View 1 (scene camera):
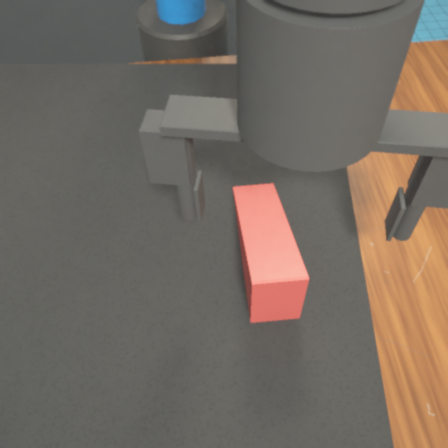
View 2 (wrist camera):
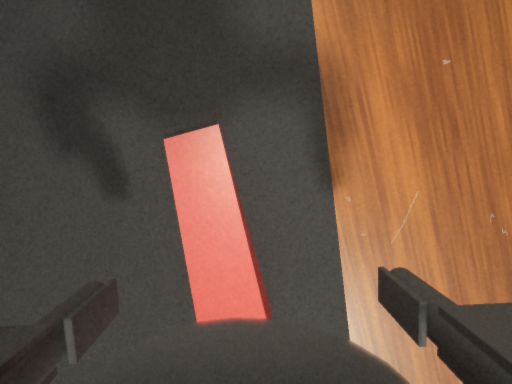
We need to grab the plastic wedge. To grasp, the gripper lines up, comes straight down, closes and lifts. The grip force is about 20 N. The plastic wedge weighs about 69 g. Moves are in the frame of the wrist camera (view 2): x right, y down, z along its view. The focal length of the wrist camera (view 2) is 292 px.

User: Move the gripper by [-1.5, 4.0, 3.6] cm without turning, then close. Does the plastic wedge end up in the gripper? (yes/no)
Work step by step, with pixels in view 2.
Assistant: Open fingertips: [123, 349] and [319, 340]
Their height above the table: 1.7 cm
Way in: clear.
The fingers overlap it by 2.9 cm from their tips.
They only catch its edge, so the first finger pushes it aside.
Answer: no
